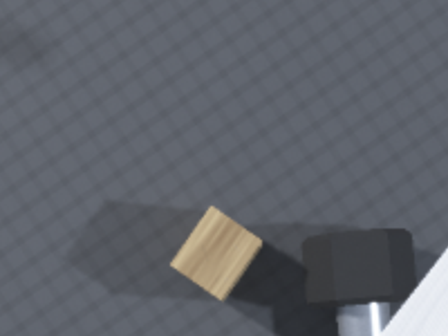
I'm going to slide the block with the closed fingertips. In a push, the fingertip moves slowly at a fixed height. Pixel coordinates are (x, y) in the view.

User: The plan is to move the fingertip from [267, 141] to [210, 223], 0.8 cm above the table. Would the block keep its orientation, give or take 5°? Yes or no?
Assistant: No
